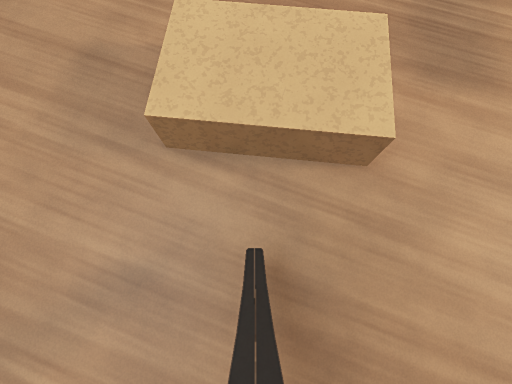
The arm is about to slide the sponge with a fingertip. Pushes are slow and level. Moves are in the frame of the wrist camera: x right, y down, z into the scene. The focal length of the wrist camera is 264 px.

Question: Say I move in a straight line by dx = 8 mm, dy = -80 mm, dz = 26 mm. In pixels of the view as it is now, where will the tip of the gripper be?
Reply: (272, 71)

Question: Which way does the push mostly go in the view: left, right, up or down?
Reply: up

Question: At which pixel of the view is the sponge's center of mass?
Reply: (272, 83)

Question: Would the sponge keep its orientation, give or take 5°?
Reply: Yes
